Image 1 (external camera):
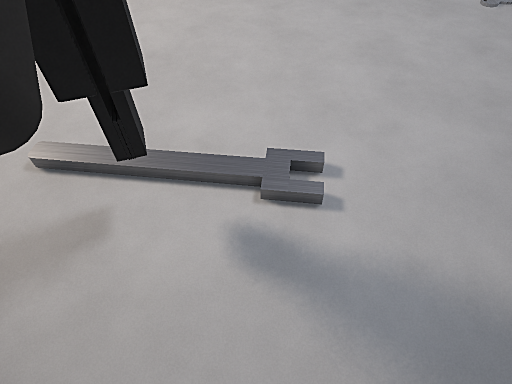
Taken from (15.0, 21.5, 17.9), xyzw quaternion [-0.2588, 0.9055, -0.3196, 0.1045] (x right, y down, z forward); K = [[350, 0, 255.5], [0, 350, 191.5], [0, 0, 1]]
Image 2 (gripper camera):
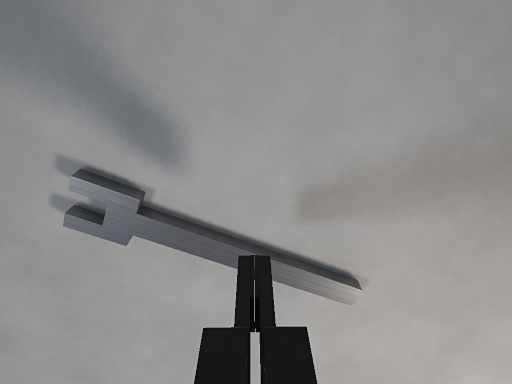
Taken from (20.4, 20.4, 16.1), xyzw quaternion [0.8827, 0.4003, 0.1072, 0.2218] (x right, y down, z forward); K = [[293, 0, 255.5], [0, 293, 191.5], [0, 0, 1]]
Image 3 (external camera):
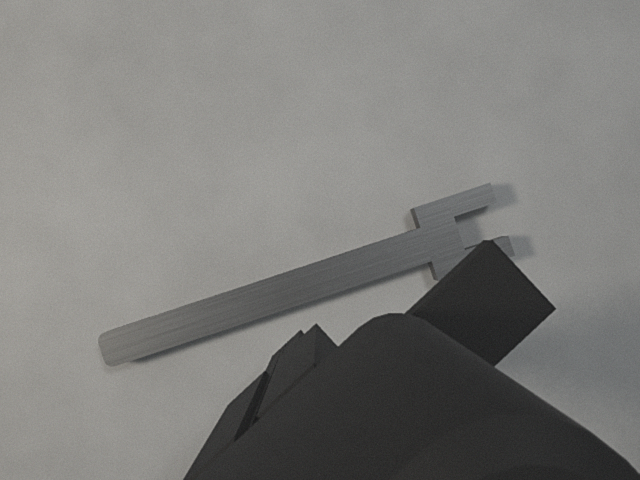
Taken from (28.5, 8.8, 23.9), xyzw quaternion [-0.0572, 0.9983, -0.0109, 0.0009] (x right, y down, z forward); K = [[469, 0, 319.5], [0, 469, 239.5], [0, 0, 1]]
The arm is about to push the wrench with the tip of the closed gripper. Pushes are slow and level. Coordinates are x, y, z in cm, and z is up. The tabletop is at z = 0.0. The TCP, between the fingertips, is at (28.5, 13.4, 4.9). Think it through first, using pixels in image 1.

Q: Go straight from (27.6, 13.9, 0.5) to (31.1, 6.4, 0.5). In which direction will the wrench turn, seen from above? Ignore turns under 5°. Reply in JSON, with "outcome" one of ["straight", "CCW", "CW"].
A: Center of mass: (186, 166)
Path: (156, 207) to (189, 122)
Looking along the push, its line passes 1.0 cm left of the center of mass.
Pushing on the left turns it clockwise.
Answer: {"outcome": "CW"}
